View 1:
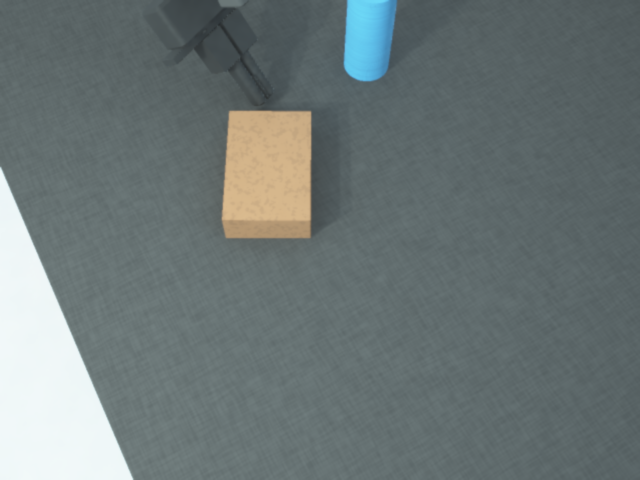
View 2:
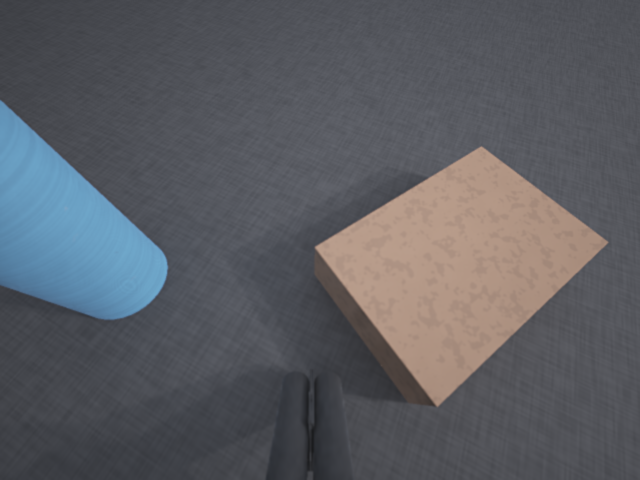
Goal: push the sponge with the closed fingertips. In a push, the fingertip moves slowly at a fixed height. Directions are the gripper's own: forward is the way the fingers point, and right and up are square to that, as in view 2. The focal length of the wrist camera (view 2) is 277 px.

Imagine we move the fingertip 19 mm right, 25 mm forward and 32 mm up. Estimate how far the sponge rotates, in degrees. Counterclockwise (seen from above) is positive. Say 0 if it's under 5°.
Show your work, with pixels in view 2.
The push goes from [311, 388] to [356, 285].
In view 2, it goes mostly up.
The center of mass is at [449, 259]. Projected to the push's height, it's at [444, 264].
The push's line passes left of the center of mass.
Pushing up, left of the center of mass, turns it clockwise.
Answer: -11

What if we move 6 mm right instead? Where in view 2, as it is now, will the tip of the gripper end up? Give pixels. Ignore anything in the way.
[327, 388]
